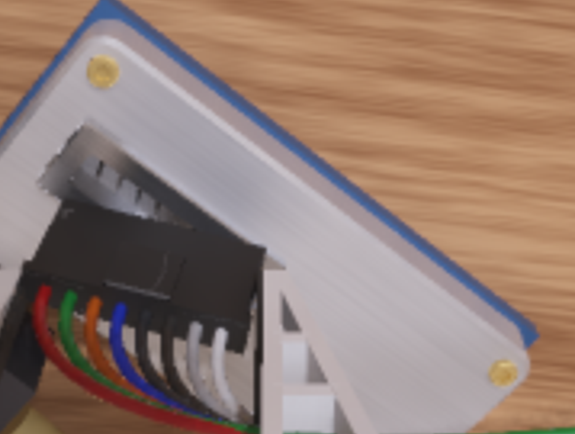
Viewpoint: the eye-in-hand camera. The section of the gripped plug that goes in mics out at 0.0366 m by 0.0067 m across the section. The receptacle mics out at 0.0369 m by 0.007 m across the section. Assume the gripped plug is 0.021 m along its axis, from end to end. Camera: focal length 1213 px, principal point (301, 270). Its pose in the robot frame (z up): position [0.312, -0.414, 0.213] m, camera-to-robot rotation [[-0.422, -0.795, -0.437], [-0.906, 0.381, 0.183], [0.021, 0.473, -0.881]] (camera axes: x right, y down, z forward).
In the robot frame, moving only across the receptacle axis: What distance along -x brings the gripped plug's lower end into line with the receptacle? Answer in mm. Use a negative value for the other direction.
0
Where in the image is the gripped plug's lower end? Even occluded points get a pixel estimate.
(163, 235)
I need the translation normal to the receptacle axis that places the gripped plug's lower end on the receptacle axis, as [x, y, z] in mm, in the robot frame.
[0.0, 0.1, 0.0]
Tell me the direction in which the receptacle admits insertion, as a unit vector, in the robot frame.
[0.00, 0.00, -1.00]
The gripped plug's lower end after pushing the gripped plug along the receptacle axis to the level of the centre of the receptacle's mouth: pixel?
(164, 228)
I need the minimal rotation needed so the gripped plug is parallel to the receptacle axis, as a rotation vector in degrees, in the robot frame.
[13, 5, 0]
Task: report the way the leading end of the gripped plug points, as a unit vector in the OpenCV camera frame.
[0.15, -0.62, 0.77]
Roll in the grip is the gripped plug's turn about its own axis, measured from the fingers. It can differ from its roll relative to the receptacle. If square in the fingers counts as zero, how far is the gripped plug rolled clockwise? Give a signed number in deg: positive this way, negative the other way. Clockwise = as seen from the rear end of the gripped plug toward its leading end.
+10
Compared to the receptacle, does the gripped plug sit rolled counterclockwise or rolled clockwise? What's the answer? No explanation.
counterclockwise
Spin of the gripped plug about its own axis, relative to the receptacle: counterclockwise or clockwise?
counterclockwise
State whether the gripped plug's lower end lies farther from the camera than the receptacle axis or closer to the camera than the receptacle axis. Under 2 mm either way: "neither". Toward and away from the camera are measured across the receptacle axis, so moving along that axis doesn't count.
neither
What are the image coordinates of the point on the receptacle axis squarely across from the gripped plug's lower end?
(162, 236)
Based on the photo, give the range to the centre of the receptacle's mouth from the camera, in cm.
21.8 cm
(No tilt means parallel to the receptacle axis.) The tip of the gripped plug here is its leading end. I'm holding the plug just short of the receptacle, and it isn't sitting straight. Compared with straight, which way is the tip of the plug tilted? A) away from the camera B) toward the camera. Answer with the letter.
B
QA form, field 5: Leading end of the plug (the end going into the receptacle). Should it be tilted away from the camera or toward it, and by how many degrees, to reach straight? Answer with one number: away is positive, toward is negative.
12°
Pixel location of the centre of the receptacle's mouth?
(164, 228)
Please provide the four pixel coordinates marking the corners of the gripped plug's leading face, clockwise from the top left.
(63, 195), (267, 246), (261, 275), (60, 225)
